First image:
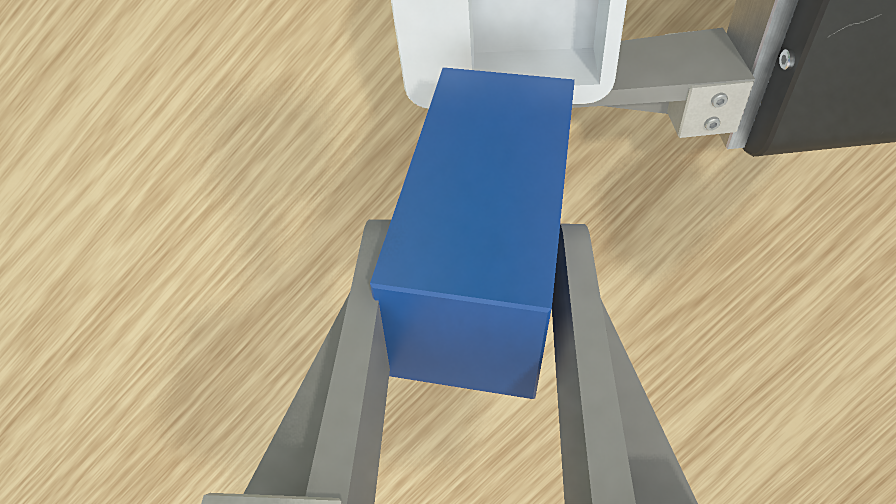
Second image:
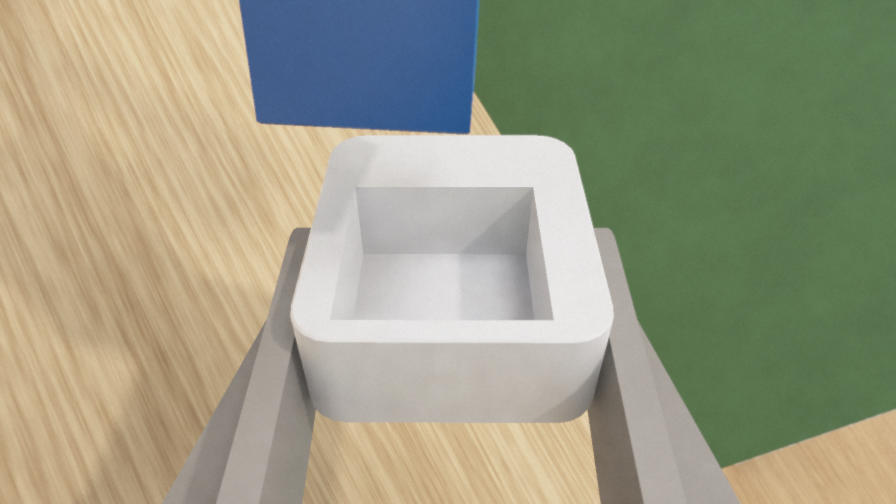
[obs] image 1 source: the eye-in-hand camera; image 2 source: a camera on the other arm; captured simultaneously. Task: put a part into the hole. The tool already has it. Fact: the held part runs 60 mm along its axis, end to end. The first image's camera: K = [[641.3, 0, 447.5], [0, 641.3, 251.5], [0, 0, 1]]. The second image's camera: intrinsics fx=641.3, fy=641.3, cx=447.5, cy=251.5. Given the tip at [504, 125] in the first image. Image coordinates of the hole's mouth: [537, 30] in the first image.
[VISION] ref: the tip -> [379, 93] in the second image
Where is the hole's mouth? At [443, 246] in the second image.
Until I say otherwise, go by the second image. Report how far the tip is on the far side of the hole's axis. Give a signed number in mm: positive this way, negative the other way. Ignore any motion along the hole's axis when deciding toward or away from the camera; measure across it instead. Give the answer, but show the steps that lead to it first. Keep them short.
The second image: tip at [379, 93], hole at [443, 246]
The first image: tip at [504, 125], hole at [537, 30]
Let g be the gap along the axis, d the offset away from the second image's camera, and s the offset to the right in the second image
s ≈ -8.7 mm
In the second image it looks 22.6 mm out along the axis: 0.75 g + 0.66 d + 0.04 s = 22.6
In the first image it looks -9.0 mm across the axis (right is positive): -1.0 d + 0.03 s = -9.0
Solving: g = 22.9 mm, d = 8.7 mm
So: 8.7

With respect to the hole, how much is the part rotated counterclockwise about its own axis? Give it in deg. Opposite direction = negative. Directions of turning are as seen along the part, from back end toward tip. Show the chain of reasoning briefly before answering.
Across its tip, its midline runs from [289, 88] to [469, 97]
Matched to the hole, that would run from [287, 90] to [469, 95]
So it's rolled about 3° clockwise
So: -3

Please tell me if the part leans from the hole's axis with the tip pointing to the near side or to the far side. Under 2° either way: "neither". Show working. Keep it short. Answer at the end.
Tip at [379, 93]
10 mm back along its center line: [376, 23]
If it were straight, that would be at [373, 26]
The difference has a component of 4.0 px to the far side
At about 2.94 px/mm, that's 4.0 / 2.94 = 1.4 mm
Its back end leans asin(1.4 / 10) = 8° that way, so its tip points to the near side
So: near side

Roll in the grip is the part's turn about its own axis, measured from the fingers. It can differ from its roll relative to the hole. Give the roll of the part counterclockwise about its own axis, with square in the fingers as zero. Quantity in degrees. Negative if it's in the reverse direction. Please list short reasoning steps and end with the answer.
Across its tip, its midline runs from [289, 88] to [469, 97]
Square in the fingers, that would run from [289, 88] to [469, 97]
So it's rolled about 0°
So: 0

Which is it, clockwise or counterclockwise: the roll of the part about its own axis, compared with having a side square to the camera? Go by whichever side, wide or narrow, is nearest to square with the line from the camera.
clockwise

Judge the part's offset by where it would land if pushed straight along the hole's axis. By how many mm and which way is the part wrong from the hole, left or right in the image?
8.7 mm left

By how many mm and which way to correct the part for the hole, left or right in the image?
8.7 mm right
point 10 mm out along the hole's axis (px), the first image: [539, 54]
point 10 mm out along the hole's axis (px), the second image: [442, 196]
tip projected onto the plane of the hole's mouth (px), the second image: [388, 214]
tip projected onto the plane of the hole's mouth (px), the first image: [503, 65]

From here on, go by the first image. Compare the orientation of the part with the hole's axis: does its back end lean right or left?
left
